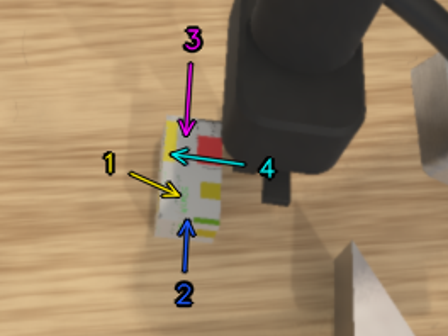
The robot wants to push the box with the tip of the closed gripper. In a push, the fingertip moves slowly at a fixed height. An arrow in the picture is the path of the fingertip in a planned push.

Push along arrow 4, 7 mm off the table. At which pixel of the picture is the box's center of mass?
(188, 178)

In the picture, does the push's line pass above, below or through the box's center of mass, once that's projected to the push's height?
Above it

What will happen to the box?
It slides, and turns counterclockwise by about 45° (seen from above).
